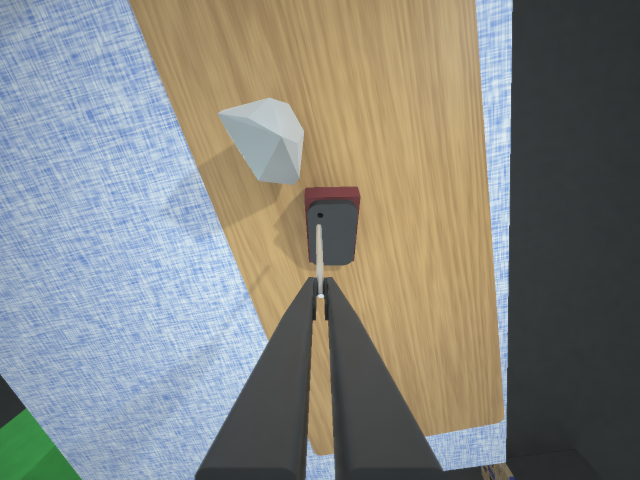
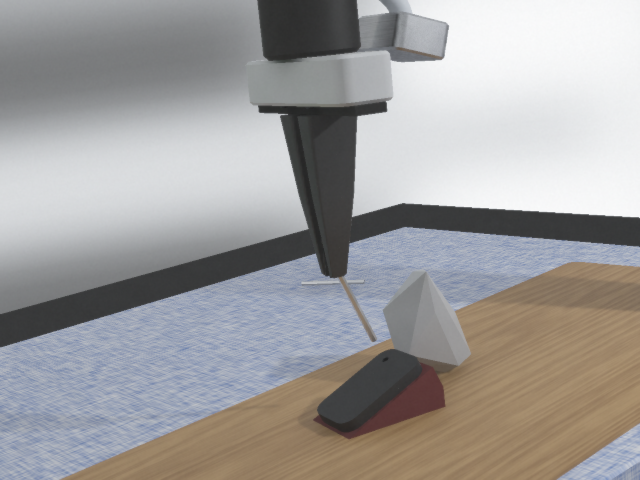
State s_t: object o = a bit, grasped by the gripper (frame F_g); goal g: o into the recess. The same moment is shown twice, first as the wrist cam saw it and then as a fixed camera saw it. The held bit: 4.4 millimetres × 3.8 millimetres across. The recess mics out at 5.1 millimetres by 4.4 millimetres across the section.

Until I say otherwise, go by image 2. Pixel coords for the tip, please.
(374, 340)
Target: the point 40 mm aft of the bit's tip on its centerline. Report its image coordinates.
(348, 291)
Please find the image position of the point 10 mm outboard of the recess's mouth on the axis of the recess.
(378, 347)
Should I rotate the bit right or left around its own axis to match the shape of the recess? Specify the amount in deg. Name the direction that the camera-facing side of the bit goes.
Hard to tell from this view: somewhere between 32 degrees left and 12 degrees right. A closer look or another angle would help.
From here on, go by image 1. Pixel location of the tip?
(318, 226)
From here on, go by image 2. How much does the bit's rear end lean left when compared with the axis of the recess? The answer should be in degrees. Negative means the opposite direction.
0
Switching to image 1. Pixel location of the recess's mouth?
(320, 215)
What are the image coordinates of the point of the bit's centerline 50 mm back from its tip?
(320, 274)
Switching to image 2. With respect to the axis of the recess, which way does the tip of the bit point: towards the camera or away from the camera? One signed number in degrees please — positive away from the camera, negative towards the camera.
1
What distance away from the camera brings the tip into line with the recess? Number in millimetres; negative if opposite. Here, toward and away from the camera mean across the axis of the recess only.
-1.1
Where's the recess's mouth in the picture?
(385, 359)
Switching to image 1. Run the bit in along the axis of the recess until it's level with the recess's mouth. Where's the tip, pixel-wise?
(318, 215)
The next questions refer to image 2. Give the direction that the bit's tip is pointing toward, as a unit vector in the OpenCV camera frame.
[0.44, 0.81, 0.38]
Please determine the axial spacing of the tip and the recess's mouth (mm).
15.3 mm
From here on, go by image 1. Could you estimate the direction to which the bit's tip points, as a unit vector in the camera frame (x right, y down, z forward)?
[-0.02, -0.65, 0.76]
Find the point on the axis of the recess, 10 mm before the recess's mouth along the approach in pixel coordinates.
(320, 222)
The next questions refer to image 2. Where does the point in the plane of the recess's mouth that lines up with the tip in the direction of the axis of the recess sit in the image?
(384, 358)
